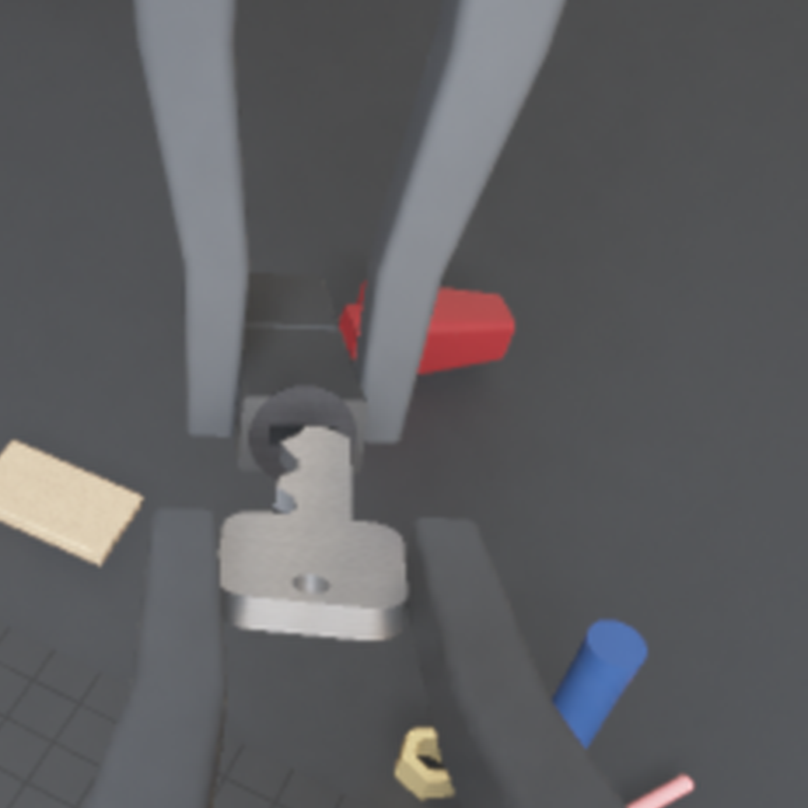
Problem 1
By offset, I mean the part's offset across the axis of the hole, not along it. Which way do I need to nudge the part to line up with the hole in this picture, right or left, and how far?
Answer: Left, 1.6 mm

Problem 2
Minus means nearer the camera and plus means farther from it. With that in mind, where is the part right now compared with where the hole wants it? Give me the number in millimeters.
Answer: -3.9 mm

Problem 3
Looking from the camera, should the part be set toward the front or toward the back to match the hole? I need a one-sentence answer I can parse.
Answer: It should be set toward the back.

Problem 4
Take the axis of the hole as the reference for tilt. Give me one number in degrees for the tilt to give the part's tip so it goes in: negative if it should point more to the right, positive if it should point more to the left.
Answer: +7°

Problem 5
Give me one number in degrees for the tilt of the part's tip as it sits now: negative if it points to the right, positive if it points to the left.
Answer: -7°

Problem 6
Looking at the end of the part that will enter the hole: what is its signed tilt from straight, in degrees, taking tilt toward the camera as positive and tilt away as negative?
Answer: -2°

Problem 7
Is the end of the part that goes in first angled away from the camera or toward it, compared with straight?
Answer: away
